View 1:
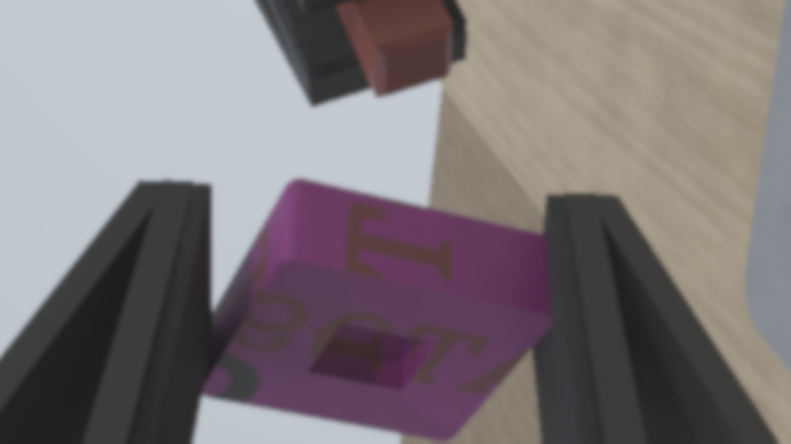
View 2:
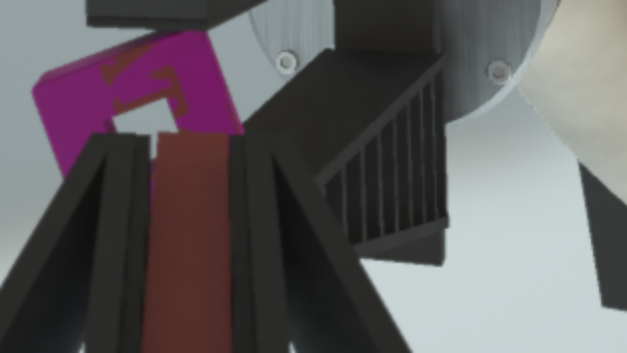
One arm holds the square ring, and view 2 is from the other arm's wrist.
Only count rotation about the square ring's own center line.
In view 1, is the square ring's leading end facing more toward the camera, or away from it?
away

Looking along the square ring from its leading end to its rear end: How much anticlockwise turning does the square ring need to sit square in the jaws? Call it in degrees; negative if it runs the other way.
-19

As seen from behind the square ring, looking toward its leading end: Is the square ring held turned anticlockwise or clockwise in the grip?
clockwise

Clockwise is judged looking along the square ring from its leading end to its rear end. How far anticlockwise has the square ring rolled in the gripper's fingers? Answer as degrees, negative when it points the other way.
19
